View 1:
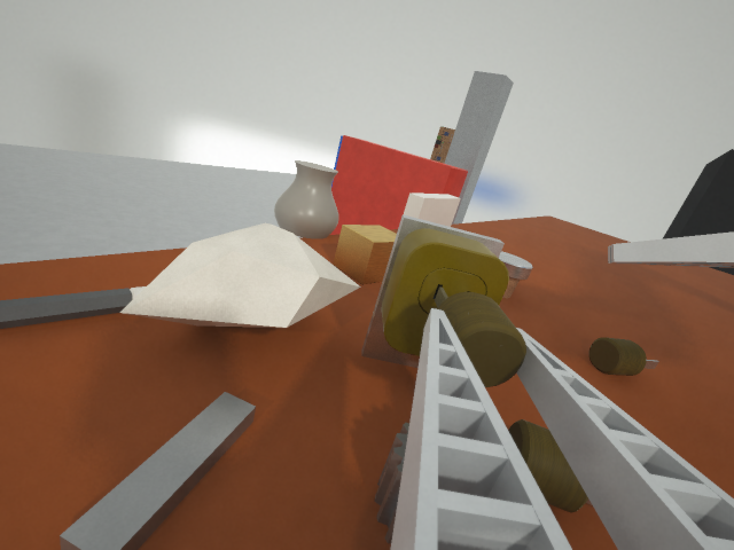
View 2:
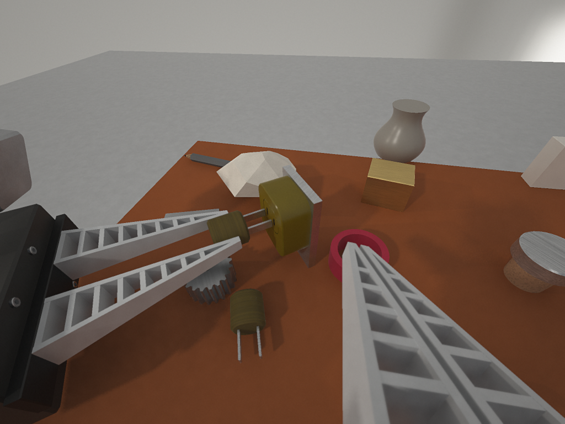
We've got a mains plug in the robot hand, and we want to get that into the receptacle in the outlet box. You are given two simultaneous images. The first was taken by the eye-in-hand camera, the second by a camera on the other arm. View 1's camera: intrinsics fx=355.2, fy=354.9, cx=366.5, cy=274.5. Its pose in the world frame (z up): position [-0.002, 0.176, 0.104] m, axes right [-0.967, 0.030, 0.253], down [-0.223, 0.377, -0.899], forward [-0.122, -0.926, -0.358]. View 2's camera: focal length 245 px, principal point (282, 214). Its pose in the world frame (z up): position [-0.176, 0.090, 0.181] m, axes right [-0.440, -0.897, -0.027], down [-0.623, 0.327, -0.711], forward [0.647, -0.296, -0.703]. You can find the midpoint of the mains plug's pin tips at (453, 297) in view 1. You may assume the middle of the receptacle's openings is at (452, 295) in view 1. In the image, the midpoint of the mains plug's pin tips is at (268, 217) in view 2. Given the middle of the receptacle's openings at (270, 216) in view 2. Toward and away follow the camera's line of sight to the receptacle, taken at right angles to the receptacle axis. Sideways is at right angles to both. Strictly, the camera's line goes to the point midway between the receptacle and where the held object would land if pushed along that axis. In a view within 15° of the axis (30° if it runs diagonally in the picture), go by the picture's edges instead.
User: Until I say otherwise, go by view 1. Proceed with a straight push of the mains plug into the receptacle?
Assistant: Yes. It's lined up and straight, so slide it straight in.

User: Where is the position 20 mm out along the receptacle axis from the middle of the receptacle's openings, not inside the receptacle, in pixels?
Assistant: (465, 319)

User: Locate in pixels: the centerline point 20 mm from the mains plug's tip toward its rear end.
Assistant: (466, 321)

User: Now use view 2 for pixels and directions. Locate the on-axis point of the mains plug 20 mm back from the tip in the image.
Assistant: (242, 226)

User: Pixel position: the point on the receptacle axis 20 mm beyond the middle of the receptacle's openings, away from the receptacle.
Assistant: (244, 225)

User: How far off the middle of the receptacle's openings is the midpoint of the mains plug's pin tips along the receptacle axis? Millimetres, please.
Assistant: 1.6 mm

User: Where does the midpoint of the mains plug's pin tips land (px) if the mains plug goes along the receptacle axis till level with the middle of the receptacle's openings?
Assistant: (270, 216)

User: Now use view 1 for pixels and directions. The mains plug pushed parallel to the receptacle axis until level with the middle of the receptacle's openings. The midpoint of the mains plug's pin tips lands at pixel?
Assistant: (452, 295)
